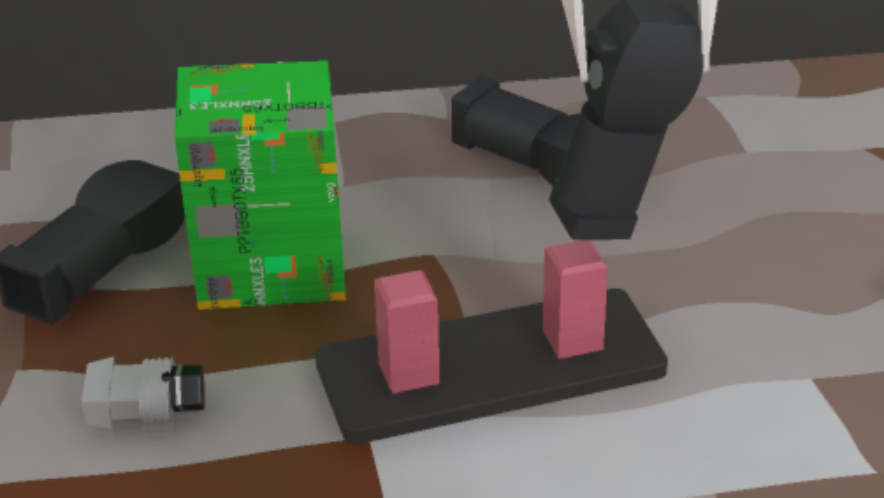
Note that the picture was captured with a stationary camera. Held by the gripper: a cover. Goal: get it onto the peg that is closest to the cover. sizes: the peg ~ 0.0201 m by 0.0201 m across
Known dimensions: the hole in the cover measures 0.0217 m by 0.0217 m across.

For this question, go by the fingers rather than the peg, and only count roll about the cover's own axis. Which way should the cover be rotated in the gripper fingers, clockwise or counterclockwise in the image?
Clockwise
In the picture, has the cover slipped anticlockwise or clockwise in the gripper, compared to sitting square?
anticlockwise
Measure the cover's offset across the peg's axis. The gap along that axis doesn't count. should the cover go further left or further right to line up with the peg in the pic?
further left
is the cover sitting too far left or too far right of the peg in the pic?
too far right
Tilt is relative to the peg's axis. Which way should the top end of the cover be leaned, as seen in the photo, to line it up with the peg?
Left
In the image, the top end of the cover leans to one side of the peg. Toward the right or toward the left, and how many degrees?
Toward the right, 14°
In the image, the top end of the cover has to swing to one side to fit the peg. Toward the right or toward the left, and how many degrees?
Toward the left, 14°
